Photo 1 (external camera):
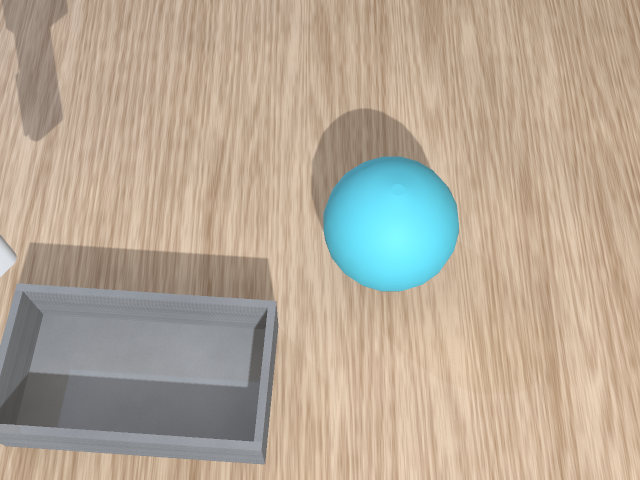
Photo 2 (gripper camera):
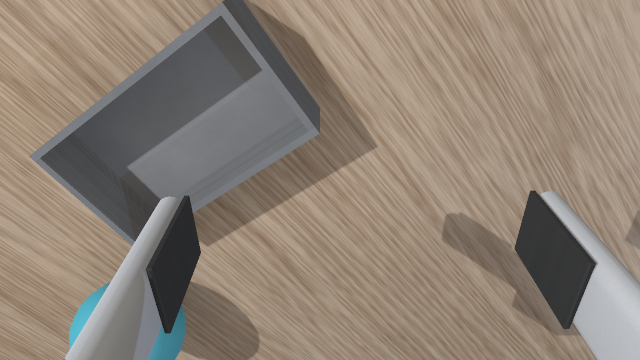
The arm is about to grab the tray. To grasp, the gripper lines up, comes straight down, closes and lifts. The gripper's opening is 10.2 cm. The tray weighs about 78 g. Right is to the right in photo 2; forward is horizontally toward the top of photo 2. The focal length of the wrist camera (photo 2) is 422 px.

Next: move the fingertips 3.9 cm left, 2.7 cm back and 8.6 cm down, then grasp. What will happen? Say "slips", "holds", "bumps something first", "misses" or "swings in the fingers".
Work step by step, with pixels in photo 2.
Open fingertips: (170, 169) and (365, 166)
Their height above the table: 4.4 cm
Way in: clear.
Between the pads: nothing. They close 0.7 cm short of it.
Answer: misses
